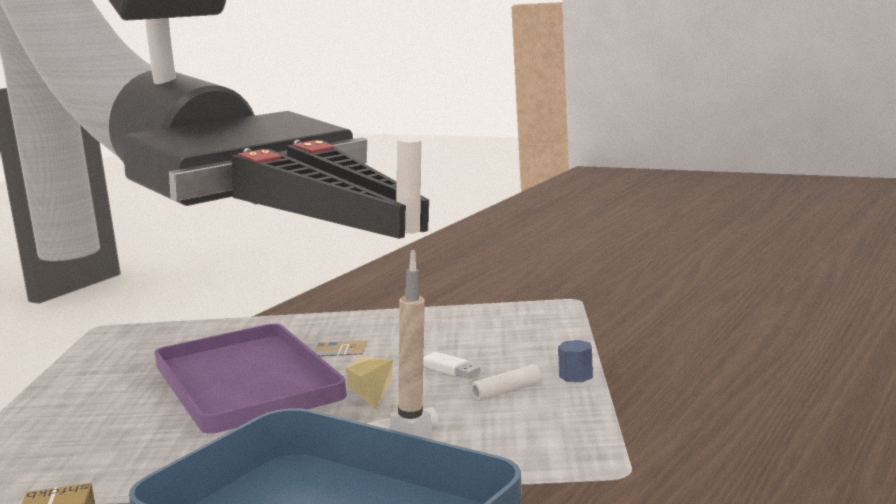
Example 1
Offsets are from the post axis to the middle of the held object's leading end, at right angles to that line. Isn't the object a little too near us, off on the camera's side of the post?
Yes

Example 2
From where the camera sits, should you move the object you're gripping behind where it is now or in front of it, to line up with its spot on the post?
Behind

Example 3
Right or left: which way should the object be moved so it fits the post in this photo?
right
